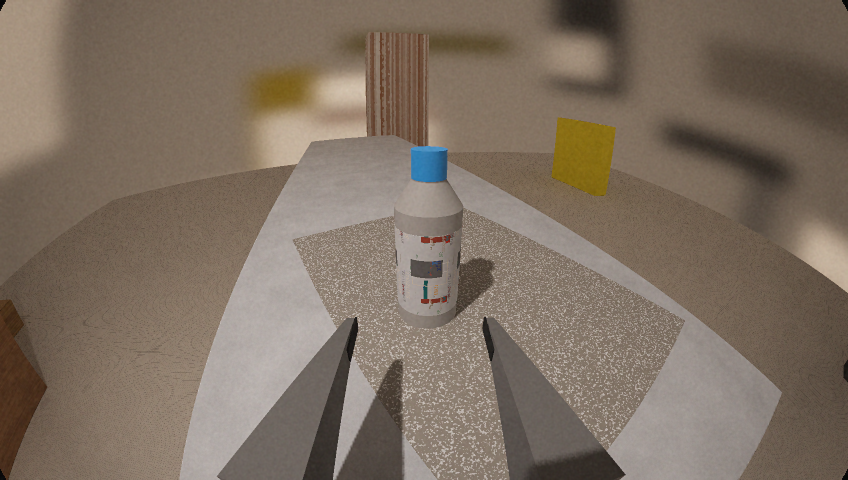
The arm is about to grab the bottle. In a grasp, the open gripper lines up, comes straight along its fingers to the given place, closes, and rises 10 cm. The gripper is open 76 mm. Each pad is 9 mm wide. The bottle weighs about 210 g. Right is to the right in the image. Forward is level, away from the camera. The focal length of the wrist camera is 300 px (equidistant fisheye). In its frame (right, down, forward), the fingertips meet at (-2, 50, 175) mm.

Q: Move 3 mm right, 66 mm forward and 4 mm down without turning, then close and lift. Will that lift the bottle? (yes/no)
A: no

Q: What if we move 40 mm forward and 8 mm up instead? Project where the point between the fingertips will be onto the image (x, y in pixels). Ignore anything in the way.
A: (420, 277)
